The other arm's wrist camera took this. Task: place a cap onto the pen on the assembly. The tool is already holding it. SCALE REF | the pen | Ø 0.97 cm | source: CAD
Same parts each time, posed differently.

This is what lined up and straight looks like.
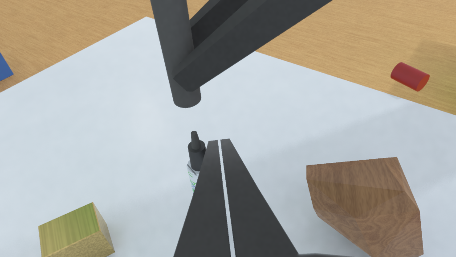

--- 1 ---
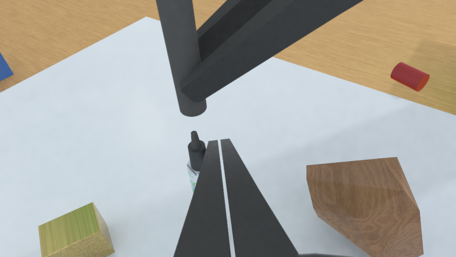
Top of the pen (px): (193, 132)
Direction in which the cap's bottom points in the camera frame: [0.06, 0.71, 0.71]

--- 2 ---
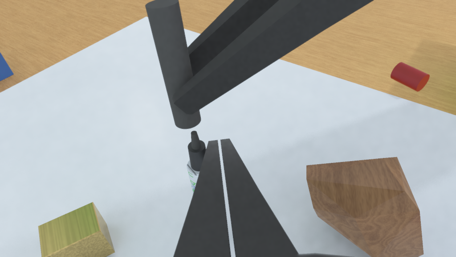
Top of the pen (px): (193, 132)
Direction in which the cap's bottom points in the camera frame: [0.11, 0.80, 0.59]

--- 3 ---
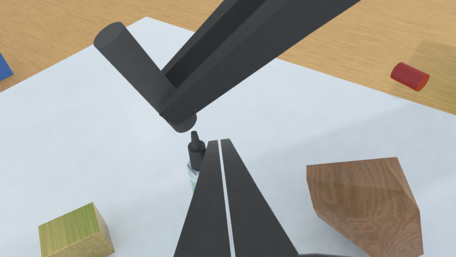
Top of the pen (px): (193, 132)
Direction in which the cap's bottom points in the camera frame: [0.40, 0.54, 0.74]

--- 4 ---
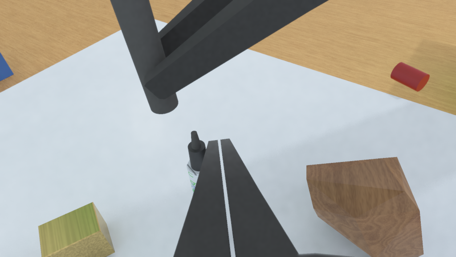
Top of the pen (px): (193, 132)
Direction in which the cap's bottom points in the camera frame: [0.12, 0.72, 0.68]

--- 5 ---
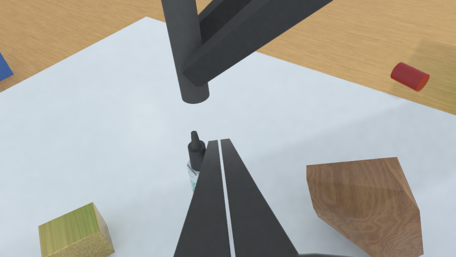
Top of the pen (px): (193, 132)
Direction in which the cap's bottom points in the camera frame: [0.10, 0.79, 0.61]

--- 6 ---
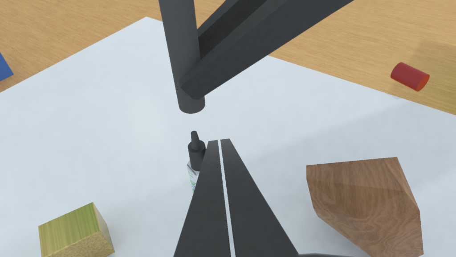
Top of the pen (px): (193, 132)
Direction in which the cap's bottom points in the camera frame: [0.04, 0.70, 0.71]

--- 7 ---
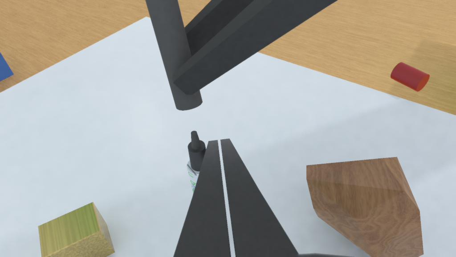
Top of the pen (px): (193, 132)
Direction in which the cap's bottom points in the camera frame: [0.20, 0.89, 0.42]
